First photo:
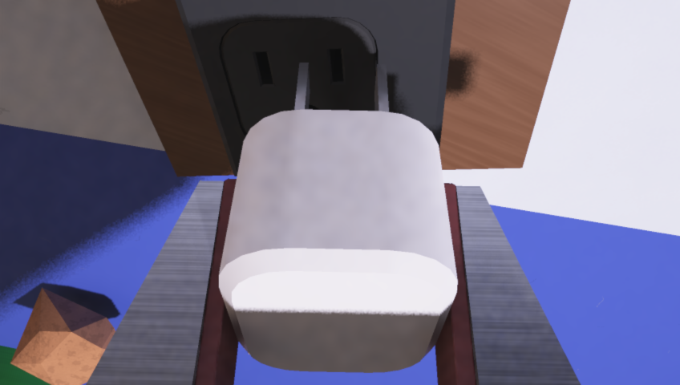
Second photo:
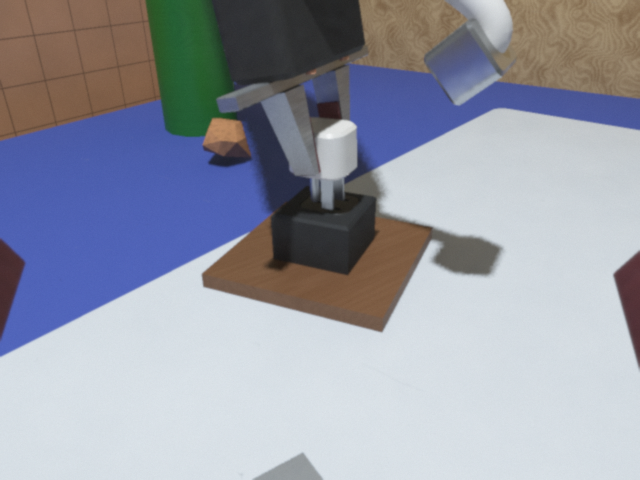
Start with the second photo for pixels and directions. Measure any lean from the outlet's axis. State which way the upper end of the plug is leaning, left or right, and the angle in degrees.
Left, 2 degrees
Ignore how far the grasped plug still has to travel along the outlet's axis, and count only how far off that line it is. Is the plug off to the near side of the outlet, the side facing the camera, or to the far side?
near
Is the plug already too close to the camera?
Yes
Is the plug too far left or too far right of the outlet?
left
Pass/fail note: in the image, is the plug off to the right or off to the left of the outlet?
Off to the left
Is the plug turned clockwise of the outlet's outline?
Yes.
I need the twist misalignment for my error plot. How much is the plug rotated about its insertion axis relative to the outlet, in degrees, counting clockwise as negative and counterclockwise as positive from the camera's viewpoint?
-5°
